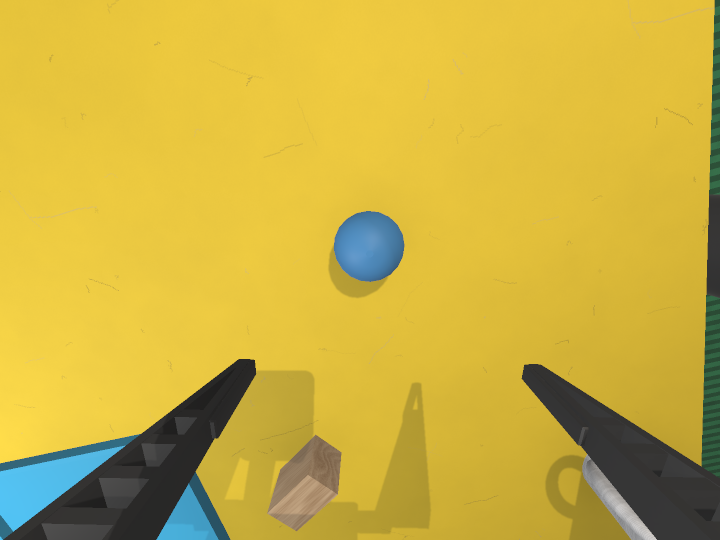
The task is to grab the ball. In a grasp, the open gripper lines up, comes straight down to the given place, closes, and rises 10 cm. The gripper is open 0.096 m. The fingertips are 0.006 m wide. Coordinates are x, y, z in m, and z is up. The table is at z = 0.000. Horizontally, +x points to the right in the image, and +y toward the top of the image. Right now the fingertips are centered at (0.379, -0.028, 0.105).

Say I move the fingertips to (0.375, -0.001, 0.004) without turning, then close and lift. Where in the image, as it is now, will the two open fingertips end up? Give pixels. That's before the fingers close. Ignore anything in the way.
(300, 243) and (441, 245)

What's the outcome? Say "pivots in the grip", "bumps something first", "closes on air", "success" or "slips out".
success

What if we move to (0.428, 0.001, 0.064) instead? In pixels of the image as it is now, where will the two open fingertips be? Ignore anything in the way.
(385, 262) and (589, 265)

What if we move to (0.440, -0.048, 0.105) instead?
(422, 412) and (679, 417)
